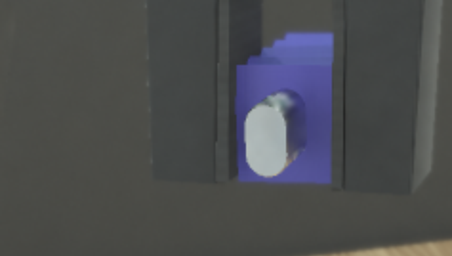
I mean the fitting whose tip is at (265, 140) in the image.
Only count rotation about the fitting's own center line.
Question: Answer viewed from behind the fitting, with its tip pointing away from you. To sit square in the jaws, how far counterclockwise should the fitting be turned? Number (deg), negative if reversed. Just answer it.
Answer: 2
